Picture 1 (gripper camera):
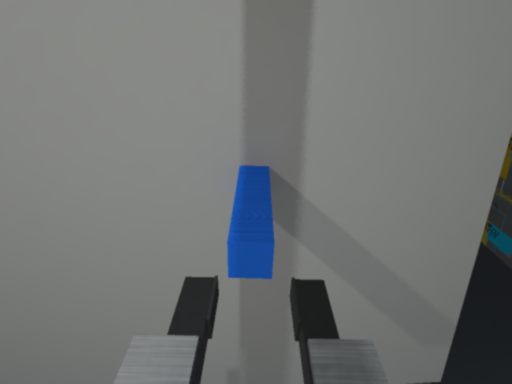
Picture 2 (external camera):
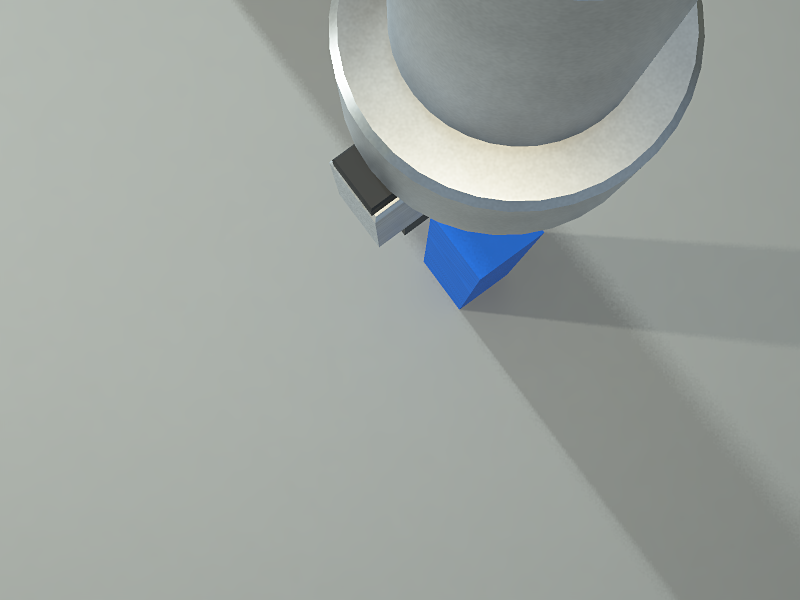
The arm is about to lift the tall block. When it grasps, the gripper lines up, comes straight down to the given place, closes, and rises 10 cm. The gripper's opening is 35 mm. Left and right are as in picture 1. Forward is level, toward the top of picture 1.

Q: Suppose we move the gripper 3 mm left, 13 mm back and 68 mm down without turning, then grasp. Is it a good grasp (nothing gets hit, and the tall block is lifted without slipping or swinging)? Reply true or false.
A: true

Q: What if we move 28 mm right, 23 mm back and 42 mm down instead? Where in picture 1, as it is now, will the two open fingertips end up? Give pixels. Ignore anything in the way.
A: (271, 263) and (325, 264)

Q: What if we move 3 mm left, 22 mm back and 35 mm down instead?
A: (223, 268) and (278, 269)

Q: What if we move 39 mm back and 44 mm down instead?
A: (230, 278) and (281, 279)

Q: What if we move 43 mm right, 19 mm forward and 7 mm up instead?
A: (313, 266) and (394, 268)

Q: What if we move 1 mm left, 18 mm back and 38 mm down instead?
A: (227, 260) and (282, 262)

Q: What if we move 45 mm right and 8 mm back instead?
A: (310, 297) and (380, 299)

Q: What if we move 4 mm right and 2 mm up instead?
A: (226, 287) and (299, 289)

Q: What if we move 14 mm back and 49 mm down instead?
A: (229, 245) and (282, 246)
